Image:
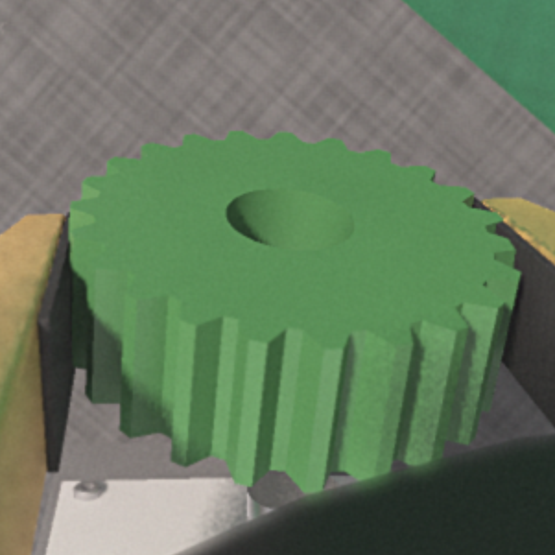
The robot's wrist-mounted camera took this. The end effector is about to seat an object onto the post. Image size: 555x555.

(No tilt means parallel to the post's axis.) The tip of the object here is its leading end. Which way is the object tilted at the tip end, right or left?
Left
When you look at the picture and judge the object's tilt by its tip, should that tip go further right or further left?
The tip should go further right.
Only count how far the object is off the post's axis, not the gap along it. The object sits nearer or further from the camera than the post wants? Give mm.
Nearer, 1.5 mm.
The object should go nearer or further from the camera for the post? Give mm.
Further, 1.5 mm.
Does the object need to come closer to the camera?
No.
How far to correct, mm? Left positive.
-2.1 mm
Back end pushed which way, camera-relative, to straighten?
Away from the camera.
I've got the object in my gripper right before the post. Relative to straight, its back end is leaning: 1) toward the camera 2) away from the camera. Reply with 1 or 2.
1
